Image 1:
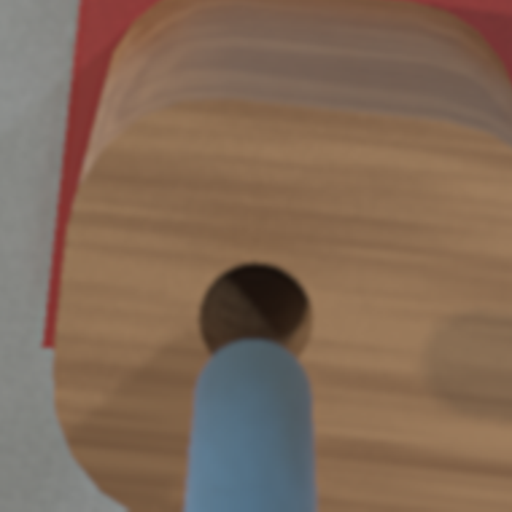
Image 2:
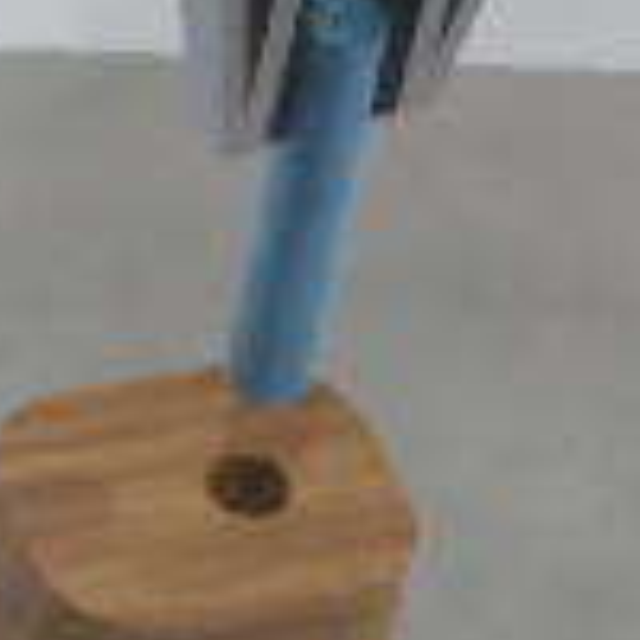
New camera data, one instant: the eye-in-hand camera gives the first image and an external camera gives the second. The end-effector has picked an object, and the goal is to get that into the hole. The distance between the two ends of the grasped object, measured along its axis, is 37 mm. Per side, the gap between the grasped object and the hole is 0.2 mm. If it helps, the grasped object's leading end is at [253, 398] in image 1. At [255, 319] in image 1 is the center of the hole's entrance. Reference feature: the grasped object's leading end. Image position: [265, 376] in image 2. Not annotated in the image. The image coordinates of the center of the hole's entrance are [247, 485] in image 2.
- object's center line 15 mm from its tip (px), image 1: [251, 508]
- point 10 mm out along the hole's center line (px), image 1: [255, 378]
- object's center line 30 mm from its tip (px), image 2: [329, 84]
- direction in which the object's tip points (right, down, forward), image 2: [-0.18, 0.75, 0.63]
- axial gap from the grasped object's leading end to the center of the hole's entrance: 11.0 mm
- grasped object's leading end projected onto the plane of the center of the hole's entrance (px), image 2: [244, 478]
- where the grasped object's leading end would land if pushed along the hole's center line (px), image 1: [254, 331]
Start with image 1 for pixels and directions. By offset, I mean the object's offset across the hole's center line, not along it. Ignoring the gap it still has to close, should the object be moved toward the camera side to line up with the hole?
Yes
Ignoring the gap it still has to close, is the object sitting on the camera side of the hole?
No
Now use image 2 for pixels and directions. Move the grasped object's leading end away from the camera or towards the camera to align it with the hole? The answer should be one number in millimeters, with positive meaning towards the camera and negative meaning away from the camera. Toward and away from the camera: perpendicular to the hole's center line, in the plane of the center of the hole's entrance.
+0.7
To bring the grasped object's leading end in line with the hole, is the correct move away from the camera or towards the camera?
towards
